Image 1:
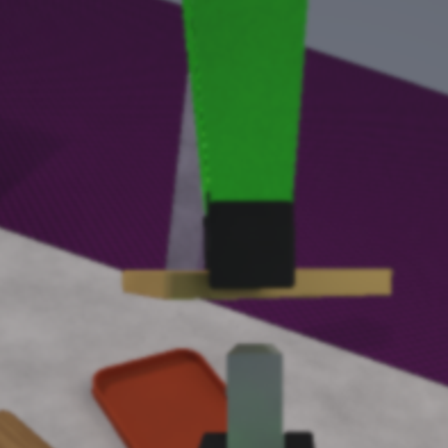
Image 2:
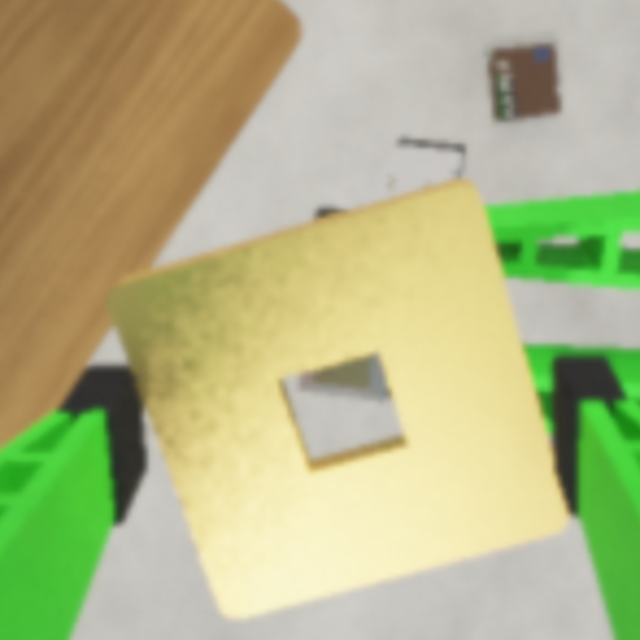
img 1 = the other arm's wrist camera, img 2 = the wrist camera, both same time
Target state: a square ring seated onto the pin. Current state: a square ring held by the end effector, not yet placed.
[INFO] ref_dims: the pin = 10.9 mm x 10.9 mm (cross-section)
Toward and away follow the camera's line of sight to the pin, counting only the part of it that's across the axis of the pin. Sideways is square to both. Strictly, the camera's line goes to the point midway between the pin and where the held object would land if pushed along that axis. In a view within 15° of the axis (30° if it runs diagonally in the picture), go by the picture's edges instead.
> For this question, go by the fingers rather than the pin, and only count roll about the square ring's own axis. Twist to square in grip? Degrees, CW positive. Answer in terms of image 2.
+15°
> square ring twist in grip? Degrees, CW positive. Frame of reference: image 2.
-15°
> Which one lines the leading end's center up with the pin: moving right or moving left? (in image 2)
left
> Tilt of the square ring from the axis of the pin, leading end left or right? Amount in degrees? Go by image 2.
6° left
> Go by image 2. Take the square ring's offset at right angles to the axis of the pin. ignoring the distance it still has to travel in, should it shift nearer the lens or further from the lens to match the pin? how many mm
nearer the lens, 0.9 mm
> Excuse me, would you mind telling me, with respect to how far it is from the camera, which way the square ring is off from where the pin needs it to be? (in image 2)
Too far from the camera
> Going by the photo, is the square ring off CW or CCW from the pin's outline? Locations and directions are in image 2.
It's off 22° CCW.
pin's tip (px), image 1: [255, 343]
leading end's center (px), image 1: [246, 293]
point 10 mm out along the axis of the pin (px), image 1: [254, 292]
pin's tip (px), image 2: [343, 359]
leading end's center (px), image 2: [344, 399]
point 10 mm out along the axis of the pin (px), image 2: [330, 386]
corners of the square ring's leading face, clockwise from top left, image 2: [108, 280], [473, 172], [567, 512], [229, 602]
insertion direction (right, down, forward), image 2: [0.12, -0.31, 0.94]
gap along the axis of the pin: 9.8 mm
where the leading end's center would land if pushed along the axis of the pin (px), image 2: [355, 373]
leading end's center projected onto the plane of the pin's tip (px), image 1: [247, 343]
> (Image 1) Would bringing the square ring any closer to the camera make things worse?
Yes
